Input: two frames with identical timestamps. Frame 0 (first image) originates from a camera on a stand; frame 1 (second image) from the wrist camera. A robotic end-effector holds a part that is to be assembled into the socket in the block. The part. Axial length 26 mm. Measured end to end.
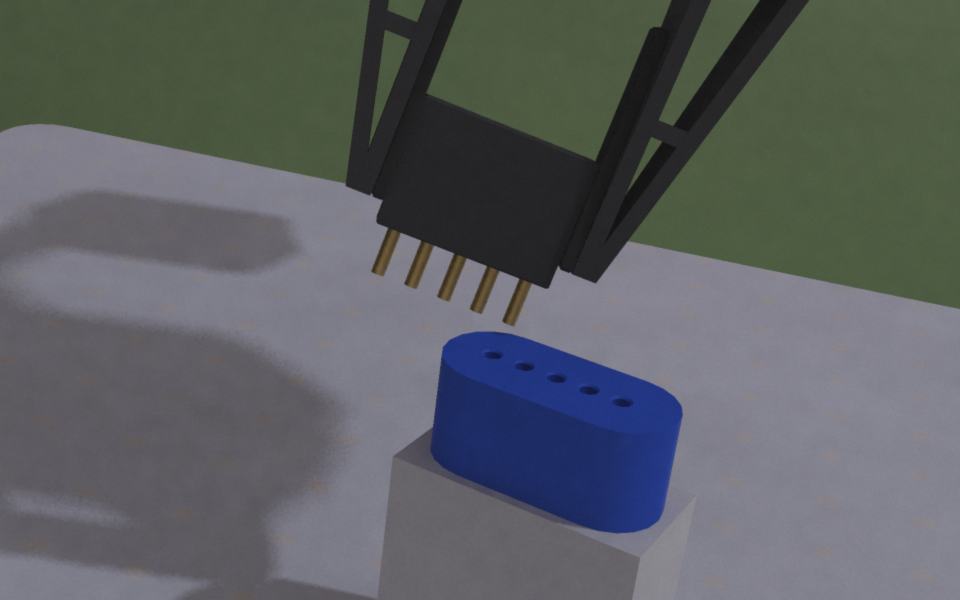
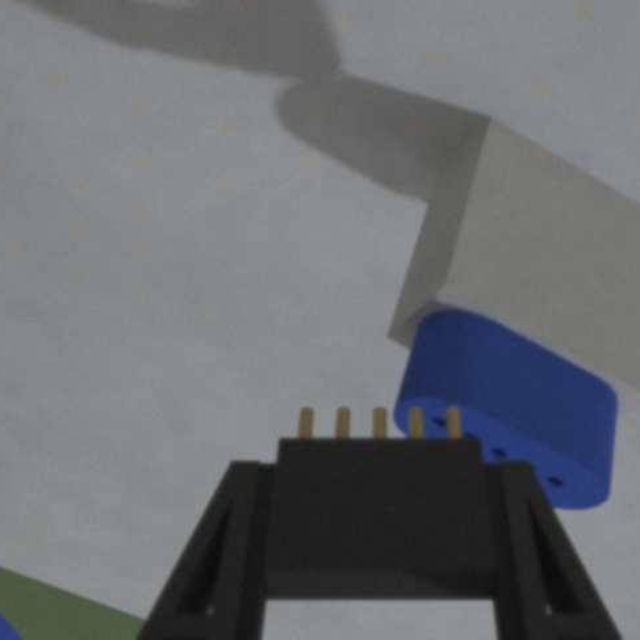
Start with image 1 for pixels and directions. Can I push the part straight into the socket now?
No. Tilt the part's rear end 14° left and 16° to the near side, pivoting on its leading end. Roll it 29° clockwise, as seen from its rear end. Shift the part 17.3 mm right and 11.4 mm to the near side. Then guide it straight in.
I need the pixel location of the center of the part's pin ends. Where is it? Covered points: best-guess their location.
(443, 298)
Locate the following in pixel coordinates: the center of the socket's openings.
(555, 377)
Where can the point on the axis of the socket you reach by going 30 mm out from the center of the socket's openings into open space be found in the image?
(587, 174)
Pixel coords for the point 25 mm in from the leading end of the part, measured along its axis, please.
(508, 137)
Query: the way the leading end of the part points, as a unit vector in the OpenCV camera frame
[-0.37, 0.92, 0.16]
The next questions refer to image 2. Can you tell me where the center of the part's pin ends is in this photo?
(379, 411)
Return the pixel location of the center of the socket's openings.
(497, 453)
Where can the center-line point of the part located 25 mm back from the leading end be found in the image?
(379, 575)
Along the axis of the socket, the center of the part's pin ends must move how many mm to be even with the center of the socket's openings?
4.2 mm
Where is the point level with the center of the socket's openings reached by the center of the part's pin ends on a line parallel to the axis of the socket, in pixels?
(387, 385)
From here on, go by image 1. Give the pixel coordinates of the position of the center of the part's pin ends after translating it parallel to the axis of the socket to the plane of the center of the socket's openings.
(440, 324)
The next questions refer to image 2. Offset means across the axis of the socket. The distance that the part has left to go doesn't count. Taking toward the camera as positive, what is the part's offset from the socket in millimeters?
10.7 mm
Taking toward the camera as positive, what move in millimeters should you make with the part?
-10.7 mm
